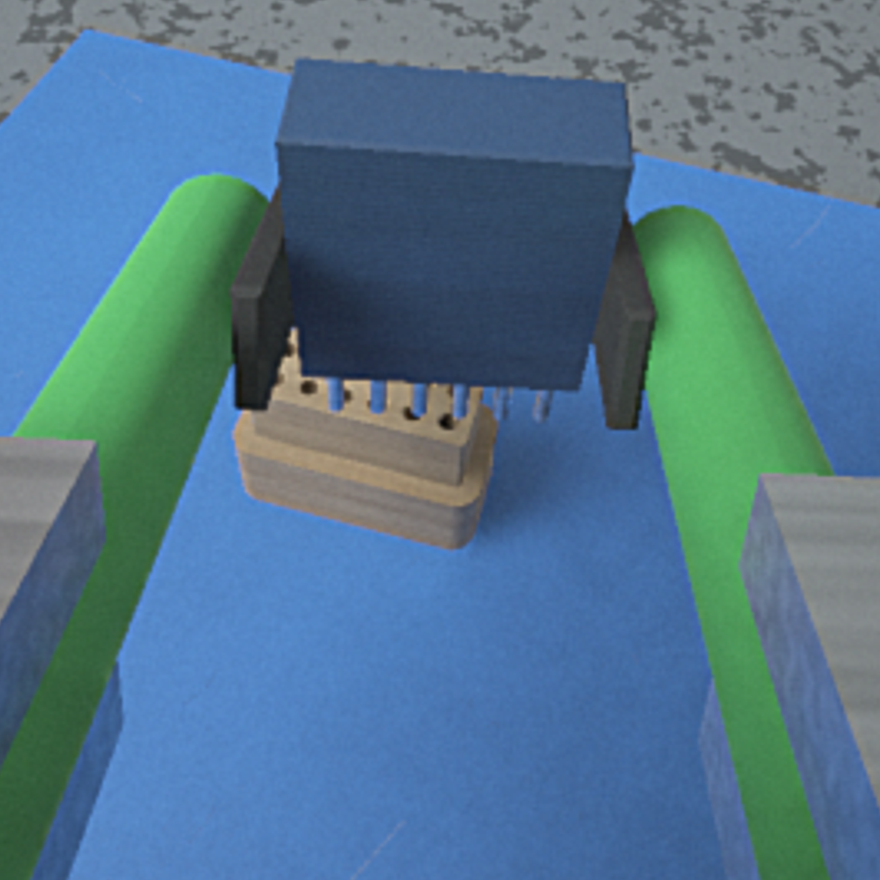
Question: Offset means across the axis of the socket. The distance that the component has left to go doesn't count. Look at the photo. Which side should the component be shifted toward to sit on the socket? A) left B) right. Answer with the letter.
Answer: A

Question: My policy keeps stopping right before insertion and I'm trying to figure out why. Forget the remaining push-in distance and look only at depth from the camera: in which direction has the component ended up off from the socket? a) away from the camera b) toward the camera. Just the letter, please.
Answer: b

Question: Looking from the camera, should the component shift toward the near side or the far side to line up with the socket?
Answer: Far side

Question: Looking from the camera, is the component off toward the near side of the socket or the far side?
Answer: Near side

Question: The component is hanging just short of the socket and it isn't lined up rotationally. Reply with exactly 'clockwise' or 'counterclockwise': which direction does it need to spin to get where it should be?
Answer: clockwise

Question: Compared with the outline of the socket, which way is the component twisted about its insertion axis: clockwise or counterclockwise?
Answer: It's twisted counterclockwise.
